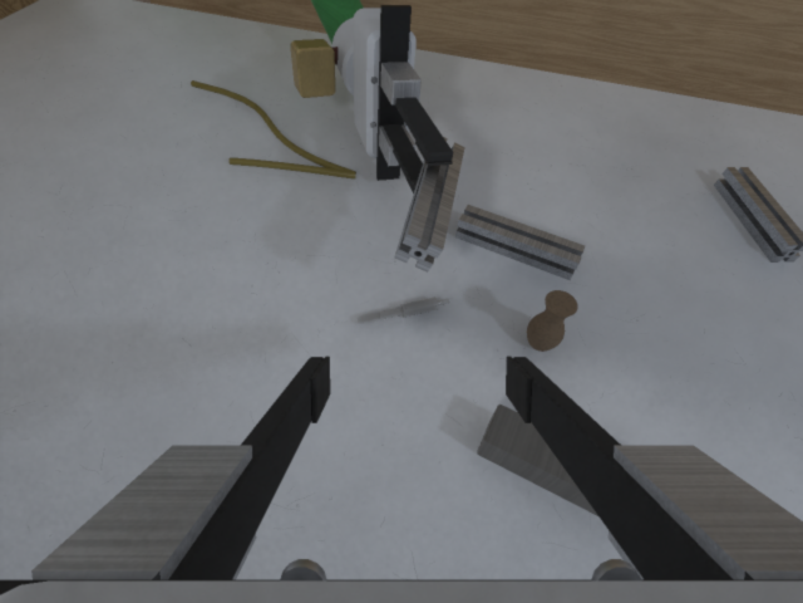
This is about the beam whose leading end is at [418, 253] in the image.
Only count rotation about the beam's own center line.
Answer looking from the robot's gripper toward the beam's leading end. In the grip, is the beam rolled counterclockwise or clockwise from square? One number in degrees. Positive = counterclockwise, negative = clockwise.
18.6

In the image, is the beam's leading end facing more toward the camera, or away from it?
Toward

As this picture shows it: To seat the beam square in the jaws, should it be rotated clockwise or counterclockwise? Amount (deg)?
18.6° counterclockwise
